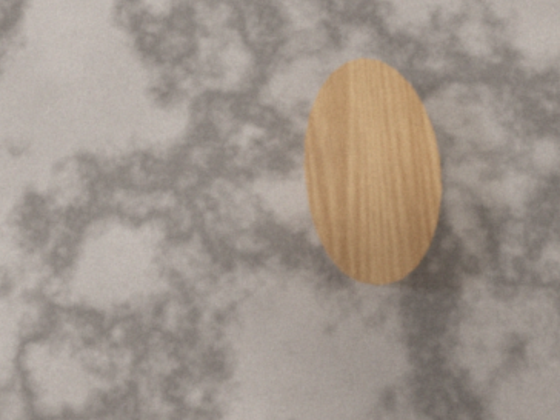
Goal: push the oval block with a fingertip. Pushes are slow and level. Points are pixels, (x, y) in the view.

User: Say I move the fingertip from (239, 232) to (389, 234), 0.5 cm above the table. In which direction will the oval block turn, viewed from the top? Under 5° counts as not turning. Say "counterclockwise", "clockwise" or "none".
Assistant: counterclockwise
